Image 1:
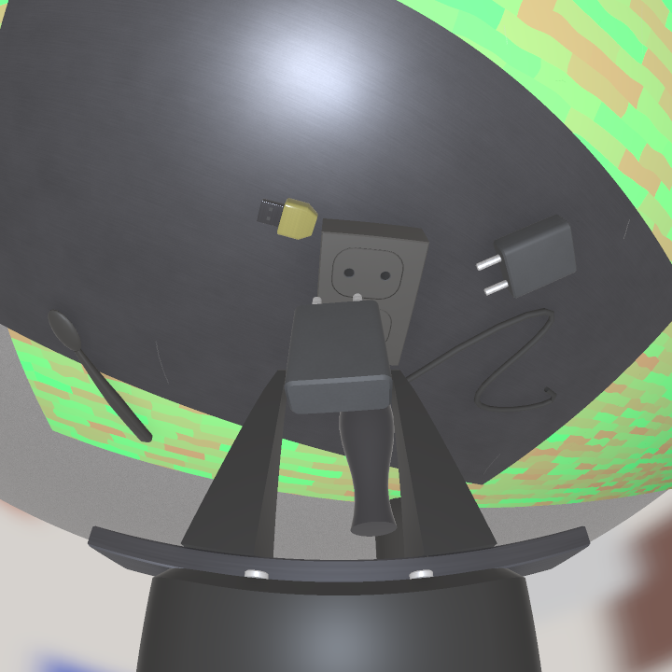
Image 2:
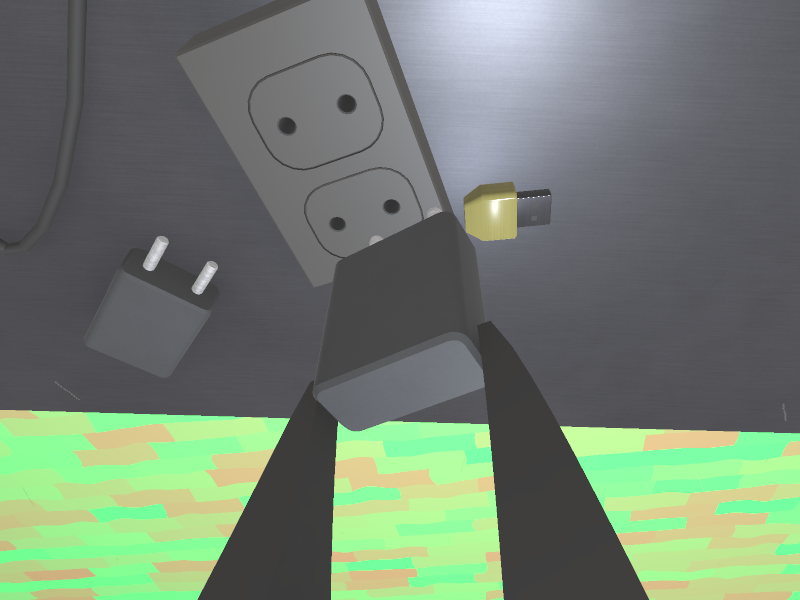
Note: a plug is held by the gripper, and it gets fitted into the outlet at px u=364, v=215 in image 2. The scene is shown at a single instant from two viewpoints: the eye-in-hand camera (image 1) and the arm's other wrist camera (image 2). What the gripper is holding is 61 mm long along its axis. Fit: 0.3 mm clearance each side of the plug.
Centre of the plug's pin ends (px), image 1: (337, 298)
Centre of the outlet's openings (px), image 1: (367, 274)
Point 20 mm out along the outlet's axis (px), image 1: (370, 295)
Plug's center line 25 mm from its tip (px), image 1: (337, 331)
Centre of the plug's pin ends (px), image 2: (405, 227)
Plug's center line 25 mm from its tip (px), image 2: (404, 280)
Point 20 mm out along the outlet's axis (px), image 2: (359, 251)
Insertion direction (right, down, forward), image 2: [0.01, -0.64, 0.77]
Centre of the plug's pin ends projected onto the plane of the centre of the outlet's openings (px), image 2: (405, 193)
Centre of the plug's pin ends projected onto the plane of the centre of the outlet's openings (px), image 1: (337, 277)

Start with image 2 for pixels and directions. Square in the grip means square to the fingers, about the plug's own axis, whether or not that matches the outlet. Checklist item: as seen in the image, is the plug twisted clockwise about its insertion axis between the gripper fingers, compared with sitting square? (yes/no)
No

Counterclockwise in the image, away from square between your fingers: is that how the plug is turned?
Yes

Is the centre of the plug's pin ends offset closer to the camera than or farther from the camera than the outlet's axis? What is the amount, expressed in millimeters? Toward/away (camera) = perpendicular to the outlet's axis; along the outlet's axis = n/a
9 mm closer

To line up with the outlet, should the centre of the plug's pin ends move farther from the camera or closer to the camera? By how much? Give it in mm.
9 mm farther

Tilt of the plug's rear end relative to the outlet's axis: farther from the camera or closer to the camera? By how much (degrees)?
0 deg

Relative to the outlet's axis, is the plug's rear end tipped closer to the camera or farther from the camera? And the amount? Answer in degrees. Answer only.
0 deg

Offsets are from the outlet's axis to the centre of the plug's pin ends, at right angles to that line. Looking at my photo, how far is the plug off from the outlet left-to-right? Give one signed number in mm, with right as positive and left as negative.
+13 mm

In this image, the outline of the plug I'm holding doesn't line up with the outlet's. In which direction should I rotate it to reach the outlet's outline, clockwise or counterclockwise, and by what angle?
Clockwise, 10°.

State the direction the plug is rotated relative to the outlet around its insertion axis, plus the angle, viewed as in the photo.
counterclockwise, 10°

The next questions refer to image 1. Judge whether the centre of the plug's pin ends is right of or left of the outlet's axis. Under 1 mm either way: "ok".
Left

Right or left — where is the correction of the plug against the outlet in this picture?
Right
